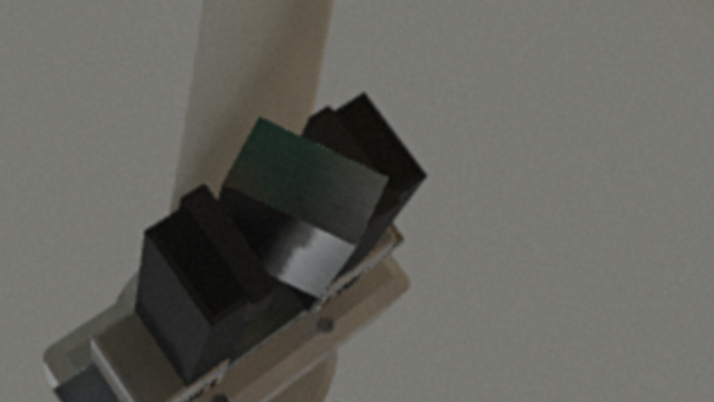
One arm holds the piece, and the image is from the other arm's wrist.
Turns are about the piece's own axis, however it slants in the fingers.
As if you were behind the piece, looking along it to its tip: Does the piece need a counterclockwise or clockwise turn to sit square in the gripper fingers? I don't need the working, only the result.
Counterclockwise
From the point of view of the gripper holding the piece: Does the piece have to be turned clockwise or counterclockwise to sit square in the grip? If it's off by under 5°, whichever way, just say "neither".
Counterclockwise
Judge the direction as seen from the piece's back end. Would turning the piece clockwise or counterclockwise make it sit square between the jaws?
Counterclockwise
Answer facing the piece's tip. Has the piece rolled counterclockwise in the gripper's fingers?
Yes
